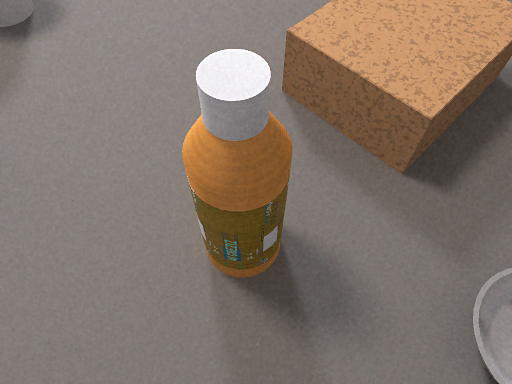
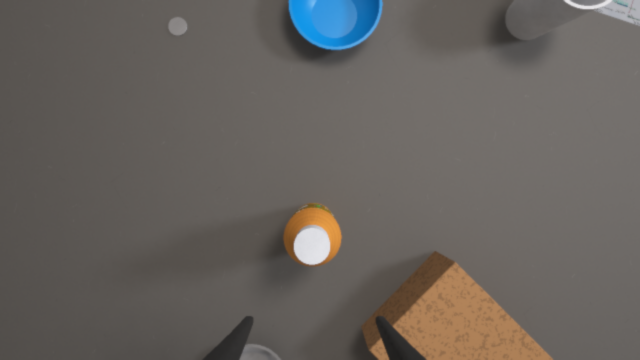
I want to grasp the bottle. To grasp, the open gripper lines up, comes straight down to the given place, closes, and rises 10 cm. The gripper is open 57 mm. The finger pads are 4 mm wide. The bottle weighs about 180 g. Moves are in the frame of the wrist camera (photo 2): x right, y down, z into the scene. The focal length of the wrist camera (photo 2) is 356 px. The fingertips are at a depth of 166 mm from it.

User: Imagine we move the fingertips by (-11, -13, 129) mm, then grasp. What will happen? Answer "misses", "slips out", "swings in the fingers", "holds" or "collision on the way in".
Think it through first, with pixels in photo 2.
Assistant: Open fingertips: (269, 243) and (337, 243)
Their height above the table: 128 mm
Way in: clear.
The fingers overlap it by 21 mm from their tips.
Width at the pads: 28 mm
Once gripped, the pads press on it head-on.
Weight: about 180 g
Center of mass: (312, 231), 2 mm horizontally from the middle of where it's gripped
The pads can hold that.
Answer: holds
